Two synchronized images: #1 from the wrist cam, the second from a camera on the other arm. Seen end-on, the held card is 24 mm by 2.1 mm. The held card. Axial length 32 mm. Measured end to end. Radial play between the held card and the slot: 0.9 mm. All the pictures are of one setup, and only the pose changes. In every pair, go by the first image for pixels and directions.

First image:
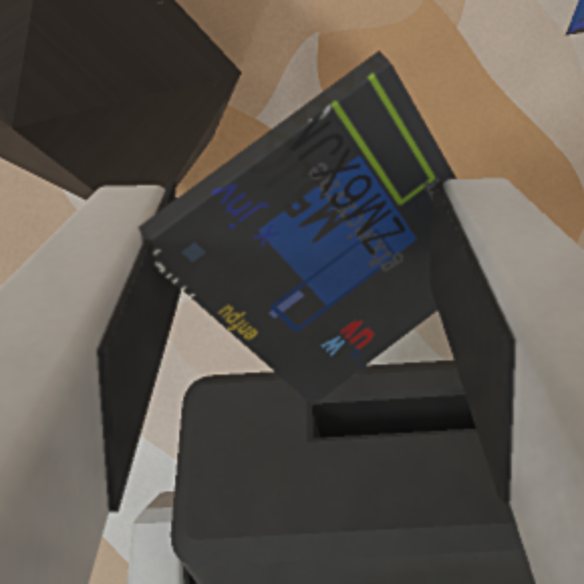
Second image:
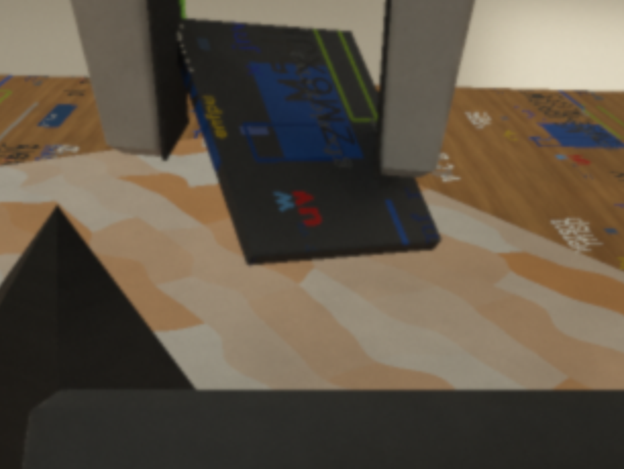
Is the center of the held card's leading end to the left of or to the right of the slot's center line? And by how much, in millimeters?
1.7 mm left

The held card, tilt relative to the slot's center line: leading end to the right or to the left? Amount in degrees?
19.4° right

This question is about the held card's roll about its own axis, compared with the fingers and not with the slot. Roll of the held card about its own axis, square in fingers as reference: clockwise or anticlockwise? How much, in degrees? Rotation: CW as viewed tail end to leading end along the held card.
25.8° anticlockwise

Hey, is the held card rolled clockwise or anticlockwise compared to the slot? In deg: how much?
26.0° anticlockwise

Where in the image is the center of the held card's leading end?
(404, 325)

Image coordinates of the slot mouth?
(421, 412)

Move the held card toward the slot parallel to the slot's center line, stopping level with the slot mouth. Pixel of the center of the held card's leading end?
(407, 403)

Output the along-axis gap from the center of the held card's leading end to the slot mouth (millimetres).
19.6

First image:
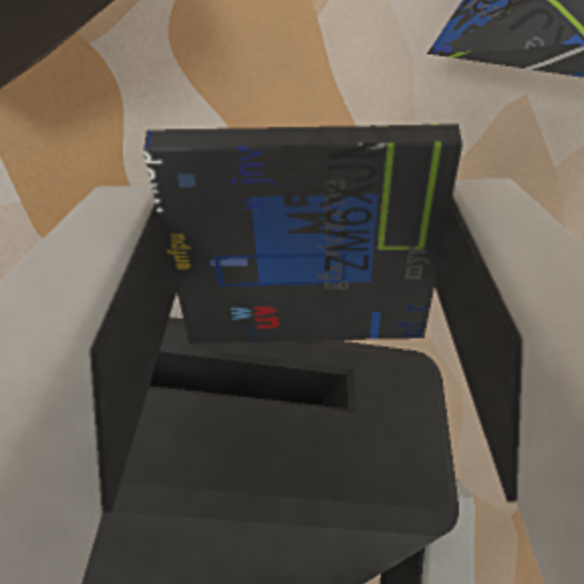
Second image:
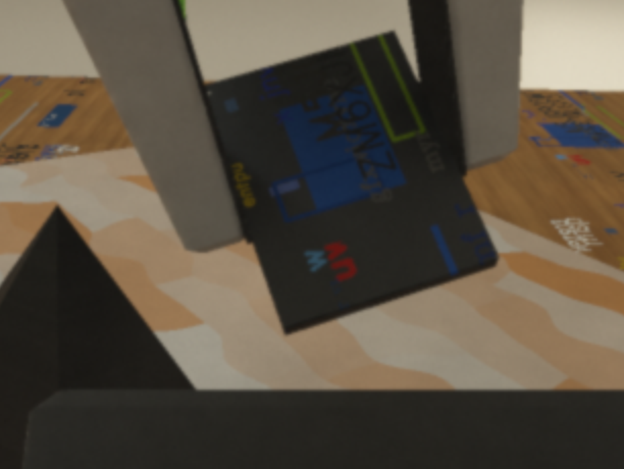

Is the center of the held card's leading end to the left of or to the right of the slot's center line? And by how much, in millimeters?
2.9 mm right

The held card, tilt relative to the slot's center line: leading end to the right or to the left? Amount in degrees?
19.6° right

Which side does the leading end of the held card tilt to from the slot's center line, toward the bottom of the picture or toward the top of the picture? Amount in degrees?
0.6° down

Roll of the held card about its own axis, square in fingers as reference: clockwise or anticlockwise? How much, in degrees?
0.0°

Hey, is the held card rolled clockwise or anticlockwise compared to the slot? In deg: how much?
0.0°

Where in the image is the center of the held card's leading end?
(306, 332)

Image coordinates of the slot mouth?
(243, 376)

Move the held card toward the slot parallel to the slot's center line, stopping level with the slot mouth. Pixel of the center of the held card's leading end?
(267, 383)

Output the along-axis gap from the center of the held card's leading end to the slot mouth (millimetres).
13.6

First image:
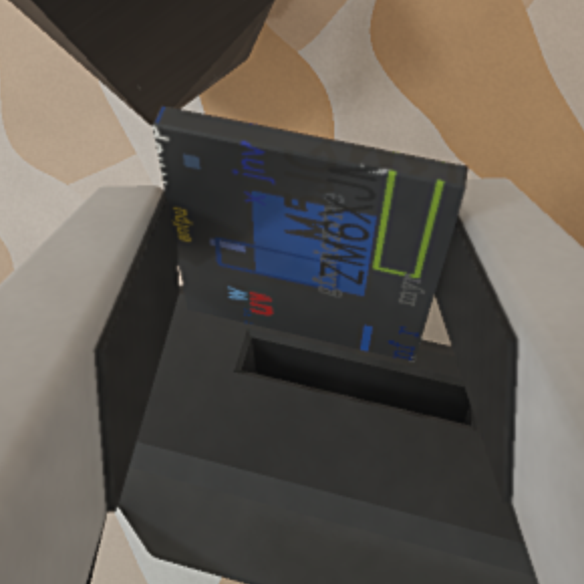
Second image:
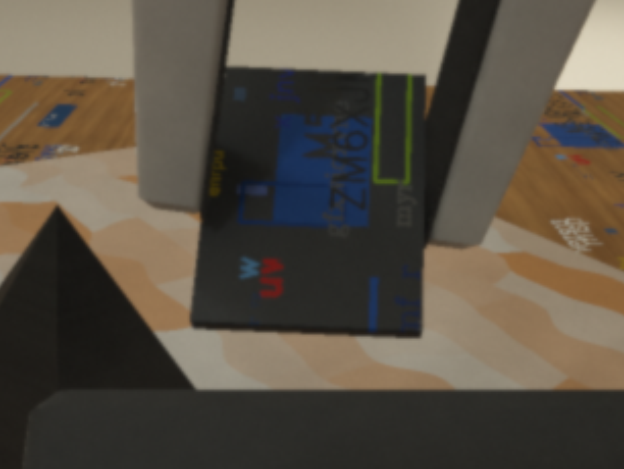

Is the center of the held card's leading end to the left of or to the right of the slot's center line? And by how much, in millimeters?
6.1 mm left

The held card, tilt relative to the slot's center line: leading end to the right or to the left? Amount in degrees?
2.2° left

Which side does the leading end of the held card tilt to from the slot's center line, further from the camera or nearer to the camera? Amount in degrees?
0.5° further

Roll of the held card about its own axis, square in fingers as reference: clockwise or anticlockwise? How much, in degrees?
14.0° clockwise

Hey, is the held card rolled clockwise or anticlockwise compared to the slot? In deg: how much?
0.9° anticlockwise

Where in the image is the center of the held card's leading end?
(301, 326)

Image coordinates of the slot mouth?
(357, 377)

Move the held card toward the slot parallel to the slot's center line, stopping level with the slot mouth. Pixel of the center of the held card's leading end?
(303, 365)

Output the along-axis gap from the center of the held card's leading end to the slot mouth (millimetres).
10.0
